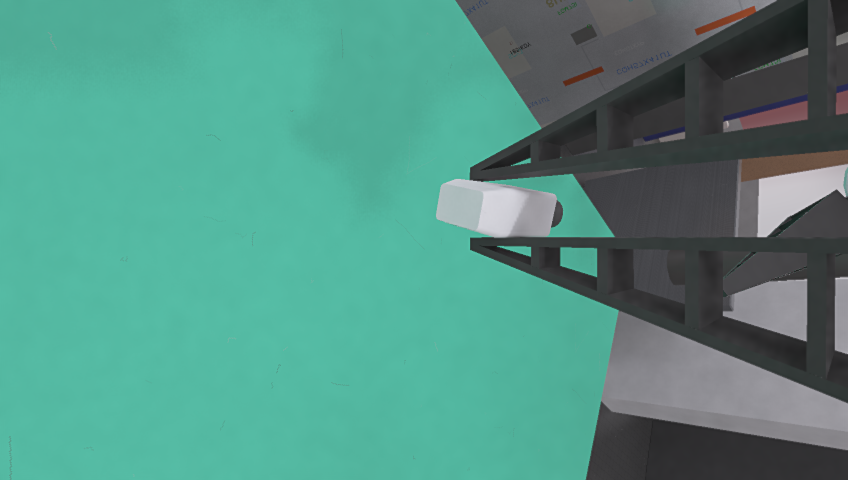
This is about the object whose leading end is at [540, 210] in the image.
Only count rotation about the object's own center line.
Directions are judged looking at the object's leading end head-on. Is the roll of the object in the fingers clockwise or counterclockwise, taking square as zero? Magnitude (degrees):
14° counterclockwise
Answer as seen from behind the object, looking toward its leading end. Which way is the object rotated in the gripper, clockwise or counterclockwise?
clockwise
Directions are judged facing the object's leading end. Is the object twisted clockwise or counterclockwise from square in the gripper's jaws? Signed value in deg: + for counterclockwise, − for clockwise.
14
